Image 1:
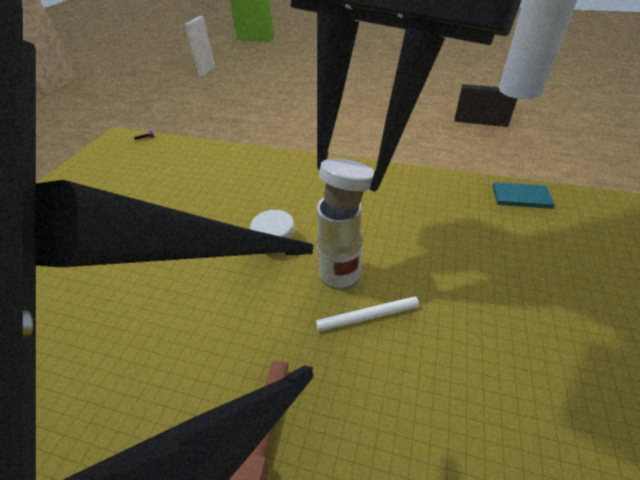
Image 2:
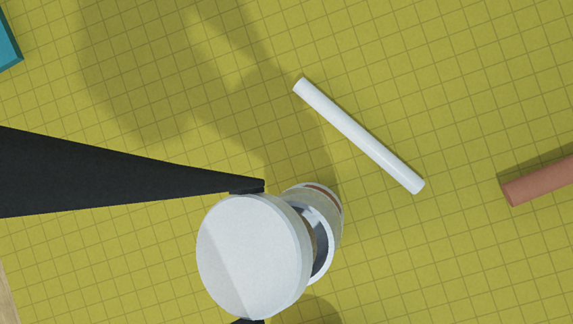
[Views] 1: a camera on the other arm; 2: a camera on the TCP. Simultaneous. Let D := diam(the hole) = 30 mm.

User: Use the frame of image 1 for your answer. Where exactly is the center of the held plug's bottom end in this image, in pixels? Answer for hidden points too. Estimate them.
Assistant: (341, 201)

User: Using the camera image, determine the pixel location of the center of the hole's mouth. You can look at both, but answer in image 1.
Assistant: (339, 207)

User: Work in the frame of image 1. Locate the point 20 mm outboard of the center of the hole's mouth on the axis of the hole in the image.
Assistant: (339, 186)

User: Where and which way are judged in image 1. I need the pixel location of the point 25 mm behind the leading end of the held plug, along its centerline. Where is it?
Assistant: (348, 170)

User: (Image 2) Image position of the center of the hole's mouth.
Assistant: (289, 244)

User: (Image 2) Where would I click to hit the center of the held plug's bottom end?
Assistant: (283, 244)

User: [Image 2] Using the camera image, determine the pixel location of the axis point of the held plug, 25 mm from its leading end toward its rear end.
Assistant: (246, 256)

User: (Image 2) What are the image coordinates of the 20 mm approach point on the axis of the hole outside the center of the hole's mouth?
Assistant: (281, 256)

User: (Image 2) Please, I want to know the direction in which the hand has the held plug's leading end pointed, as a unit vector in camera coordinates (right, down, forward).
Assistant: [0.48, 0.00, 0.88]

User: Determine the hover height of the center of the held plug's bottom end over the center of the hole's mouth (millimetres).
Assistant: 4.9 mm

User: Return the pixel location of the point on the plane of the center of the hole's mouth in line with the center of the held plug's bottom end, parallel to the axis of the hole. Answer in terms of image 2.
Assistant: (285, 241)

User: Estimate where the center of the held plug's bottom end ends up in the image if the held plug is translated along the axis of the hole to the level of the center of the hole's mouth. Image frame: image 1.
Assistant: (341, 206)

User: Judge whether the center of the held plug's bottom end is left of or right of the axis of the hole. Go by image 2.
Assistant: left

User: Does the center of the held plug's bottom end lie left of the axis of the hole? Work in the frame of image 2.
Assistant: yes

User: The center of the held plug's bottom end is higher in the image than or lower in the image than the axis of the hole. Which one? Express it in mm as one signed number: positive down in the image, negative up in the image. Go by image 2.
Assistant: -1.2

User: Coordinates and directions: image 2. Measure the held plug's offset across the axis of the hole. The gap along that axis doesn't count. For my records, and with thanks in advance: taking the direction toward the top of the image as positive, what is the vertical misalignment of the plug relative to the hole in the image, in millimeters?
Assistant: +1.2 mm
